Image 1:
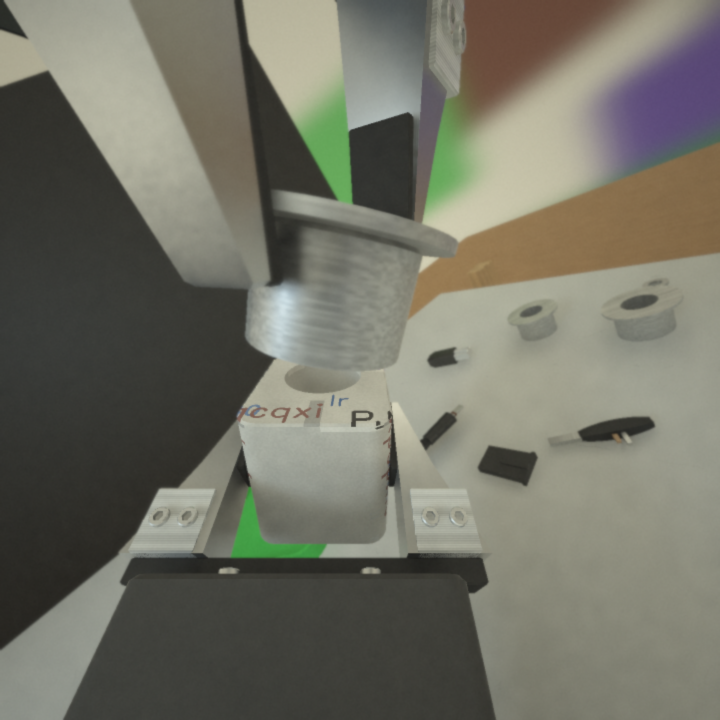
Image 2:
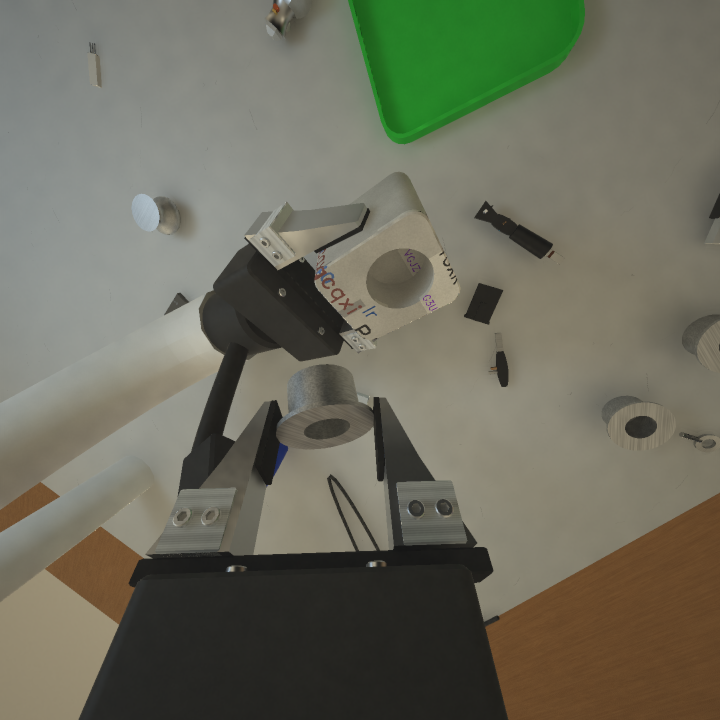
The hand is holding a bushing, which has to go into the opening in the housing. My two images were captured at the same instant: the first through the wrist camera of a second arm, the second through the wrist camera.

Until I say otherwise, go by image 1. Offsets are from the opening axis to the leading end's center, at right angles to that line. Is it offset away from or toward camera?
Toward
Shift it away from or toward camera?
Away
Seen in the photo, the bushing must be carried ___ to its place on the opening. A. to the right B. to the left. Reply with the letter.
B
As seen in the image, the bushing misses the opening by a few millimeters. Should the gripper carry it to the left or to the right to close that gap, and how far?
To the left, 1.0 mm
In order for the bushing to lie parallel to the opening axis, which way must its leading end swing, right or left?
right
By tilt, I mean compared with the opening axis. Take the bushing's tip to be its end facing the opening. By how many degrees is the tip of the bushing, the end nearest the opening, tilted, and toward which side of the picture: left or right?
11.2° to the left
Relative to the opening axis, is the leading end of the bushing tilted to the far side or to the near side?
near side
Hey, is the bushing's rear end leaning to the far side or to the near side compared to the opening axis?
far side
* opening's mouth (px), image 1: [323, 374]
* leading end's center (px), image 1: [325, 342]
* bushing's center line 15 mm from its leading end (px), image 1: [336, 266]
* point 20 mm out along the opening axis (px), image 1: [320, 326]
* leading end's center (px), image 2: [320, 384]
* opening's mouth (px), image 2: [399, 281]
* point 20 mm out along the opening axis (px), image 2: [405, 307]
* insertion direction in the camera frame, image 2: [-0.03, -0.73, 0.68]
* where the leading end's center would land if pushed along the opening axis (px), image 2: [324, 337]
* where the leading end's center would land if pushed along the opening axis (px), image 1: [331, 462]
